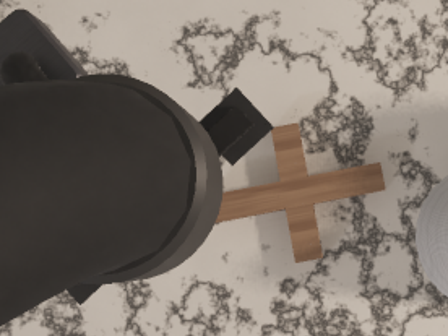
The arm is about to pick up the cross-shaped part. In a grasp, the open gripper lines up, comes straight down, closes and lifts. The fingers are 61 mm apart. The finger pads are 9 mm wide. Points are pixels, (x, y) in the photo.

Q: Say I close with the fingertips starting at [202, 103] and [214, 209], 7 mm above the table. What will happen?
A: A finger hits the cross-shaped part on the way in.
